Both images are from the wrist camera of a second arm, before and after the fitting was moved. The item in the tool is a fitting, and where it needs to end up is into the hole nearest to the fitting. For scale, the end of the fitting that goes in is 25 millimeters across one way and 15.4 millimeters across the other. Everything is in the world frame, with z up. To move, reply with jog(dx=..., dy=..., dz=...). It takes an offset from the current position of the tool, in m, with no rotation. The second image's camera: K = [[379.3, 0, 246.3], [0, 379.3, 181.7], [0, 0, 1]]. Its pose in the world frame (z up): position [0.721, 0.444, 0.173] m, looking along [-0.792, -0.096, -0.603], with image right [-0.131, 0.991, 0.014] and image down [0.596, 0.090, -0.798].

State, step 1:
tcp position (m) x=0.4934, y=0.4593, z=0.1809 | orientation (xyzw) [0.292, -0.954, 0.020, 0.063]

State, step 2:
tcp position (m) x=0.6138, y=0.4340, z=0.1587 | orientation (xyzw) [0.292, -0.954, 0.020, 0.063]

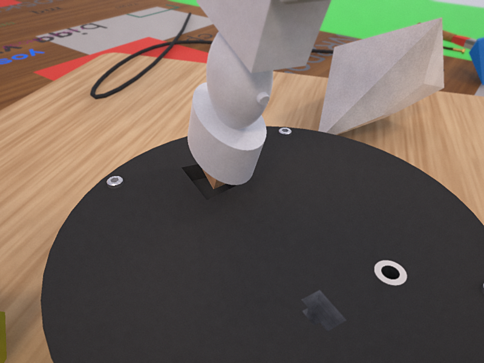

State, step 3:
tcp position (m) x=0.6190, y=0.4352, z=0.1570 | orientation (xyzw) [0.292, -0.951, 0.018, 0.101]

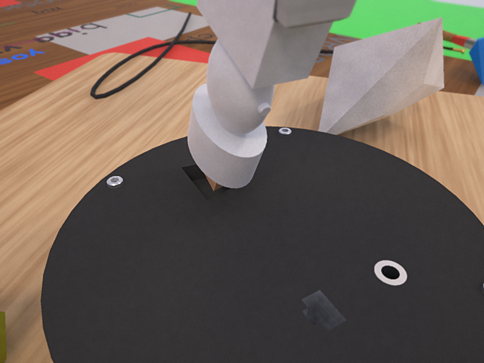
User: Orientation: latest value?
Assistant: [0.292, -0.951, 0.018, 0.101]
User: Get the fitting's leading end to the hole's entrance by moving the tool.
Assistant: jog(dx=-0.0057, dy=-0.0043, dz=-0.0112)
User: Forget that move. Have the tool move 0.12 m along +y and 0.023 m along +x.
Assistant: jog(dx=0.0230, dy=0.1200, dz=0.0000)
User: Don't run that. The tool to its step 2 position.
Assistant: jog(dx=-0.0052, dy=-0.0012, dz=0.0017)
